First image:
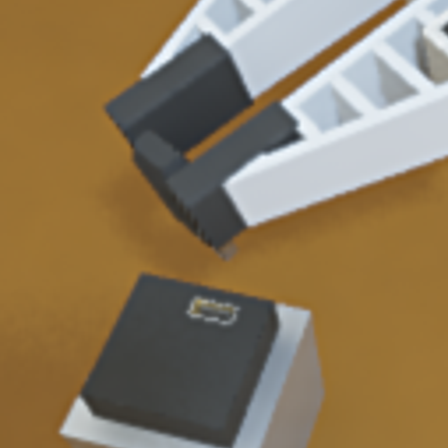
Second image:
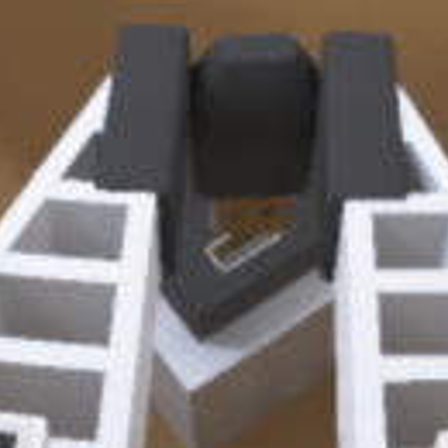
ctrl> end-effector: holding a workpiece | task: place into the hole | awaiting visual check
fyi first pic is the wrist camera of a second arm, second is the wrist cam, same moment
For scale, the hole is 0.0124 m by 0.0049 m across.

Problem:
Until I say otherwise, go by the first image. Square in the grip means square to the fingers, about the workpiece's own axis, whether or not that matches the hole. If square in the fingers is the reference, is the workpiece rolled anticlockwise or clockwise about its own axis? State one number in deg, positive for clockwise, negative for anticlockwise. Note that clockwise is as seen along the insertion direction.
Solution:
-8
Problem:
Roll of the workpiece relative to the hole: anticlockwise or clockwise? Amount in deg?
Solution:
30° clockwise
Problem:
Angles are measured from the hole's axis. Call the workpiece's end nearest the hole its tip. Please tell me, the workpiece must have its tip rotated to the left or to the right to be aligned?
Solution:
To the left.
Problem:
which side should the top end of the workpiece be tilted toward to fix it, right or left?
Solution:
right
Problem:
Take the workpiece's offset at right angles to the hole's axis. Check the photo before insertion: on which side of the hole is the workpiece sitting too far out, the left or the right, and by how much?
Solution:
The right, 7.2 mm
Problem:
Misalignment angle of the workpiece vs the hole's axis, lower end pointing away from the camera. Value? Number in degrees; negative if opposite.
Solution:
3
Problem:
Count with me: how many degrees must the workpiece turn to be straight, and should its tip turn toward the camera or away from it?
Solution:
3 degrees, toward the camera.
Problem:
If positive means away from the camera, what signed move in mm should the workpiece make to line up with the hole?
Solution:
-3.1 mm
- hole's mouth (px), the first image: (213, 311)
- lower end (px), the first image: (219, 244)
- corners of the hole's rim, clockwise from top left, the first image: (195, 299), (236, 308), (230, 322), (189, 313)
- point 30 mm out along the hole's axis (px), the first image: (190, 245)
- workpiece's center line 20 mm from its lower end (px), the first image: (190, 201)
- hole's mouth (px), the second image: (244, 242)
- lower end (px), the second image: (249, 224)
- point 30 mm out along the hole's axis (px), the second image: (246, 164)
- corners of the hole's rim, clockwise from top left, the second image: (208, 249), (263, 215), (279, 234), (224, 269)
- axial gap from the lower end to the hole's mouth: 23.7 mm
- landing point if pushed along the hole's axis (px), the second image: (247, 280)
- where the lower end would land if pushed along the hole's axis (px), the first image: (234, 295)
